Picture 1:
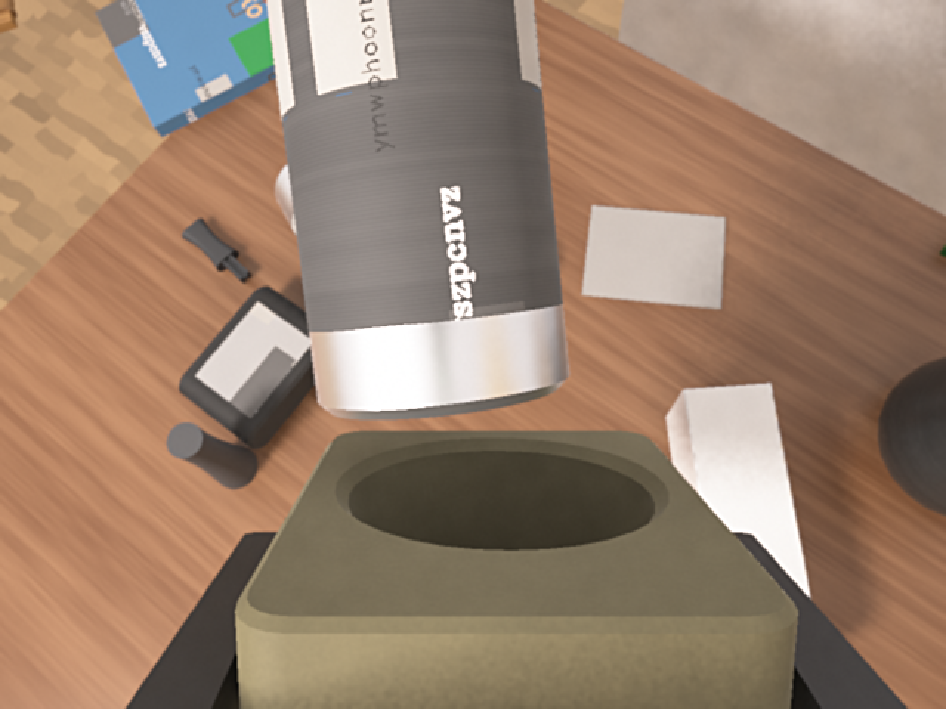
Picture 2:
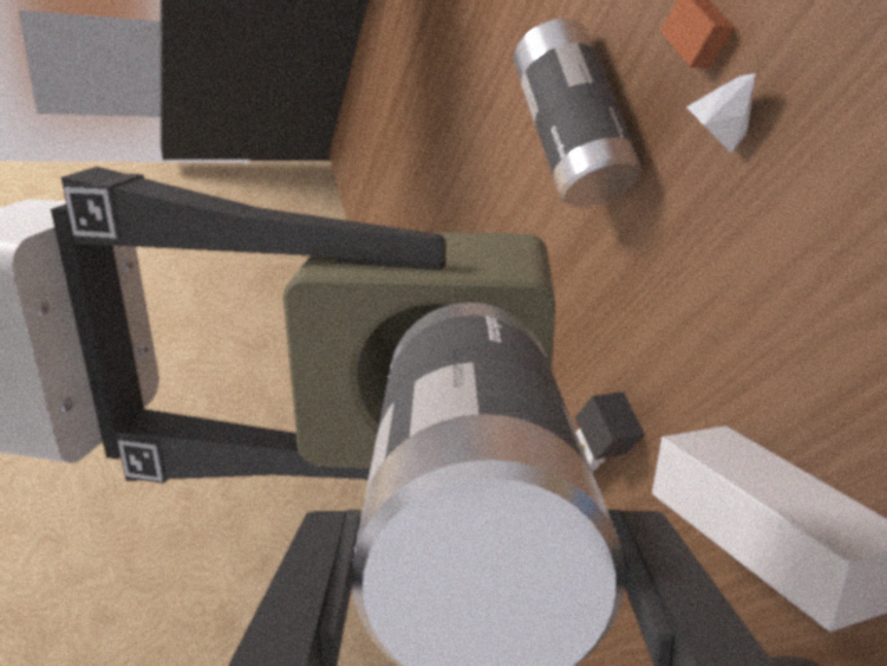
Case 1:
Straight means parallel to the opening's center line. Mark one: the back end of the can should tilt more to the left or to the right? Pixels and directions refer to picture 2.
left
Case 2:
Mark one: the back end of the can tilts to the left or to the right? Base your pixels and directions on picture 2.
right
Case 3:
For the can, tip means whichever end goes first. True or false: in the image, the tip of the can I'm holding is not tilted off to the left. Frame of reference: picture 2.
False
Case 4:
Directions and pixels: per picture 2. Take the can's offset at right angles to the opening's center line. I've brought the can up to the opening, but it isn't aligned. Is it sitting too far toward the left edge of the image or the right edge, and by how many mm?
The right edge, 8.5 mm
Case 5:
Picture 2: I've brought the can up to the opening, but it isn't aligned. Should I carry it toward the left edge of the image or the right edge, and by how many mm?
The left edge, 8.5 mm
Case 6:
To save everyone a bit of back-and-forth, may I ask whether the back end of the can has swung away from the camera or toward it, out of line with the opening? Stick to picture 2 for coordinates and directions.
Toward
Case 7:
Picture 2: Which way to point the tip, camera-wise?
Toward the camera.
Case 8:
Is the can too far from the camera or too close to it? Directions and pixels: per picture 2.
Too close to the camera, by 10.2 mm.
